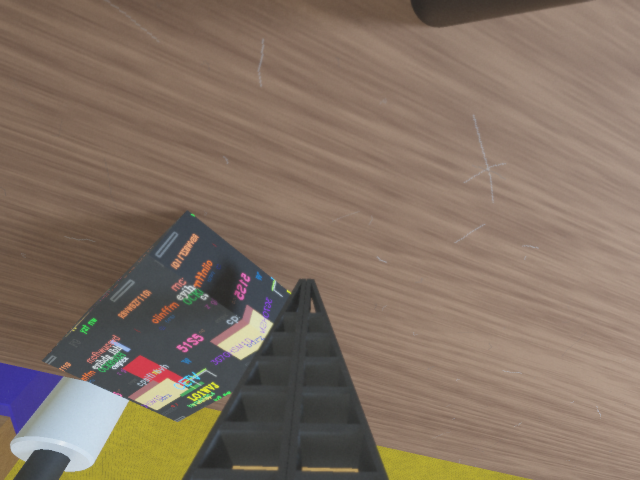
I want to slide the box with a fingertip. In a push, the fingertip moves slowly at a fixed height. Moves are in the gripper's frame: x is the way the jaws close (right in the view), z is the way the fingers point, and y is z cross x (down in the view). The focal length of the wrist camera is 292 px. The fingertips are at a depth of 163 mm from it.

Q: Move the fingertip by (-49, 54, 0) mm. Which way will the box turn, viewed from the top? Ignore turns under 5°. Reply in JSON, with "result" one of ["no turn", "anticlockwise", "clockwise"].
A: {"result": "clockwise"}
